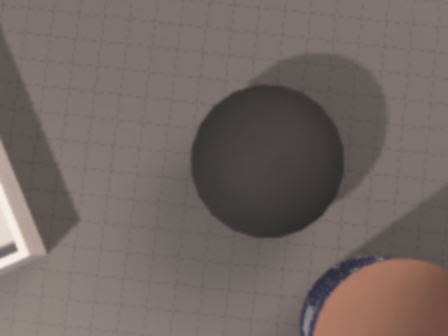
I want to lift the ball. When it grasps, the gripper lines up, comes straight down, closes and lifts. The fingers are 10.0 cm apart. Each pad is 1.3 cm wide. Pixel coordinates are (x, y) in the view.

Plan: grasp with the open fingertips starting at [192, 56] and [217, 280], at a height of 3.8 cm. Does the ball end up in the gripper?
No
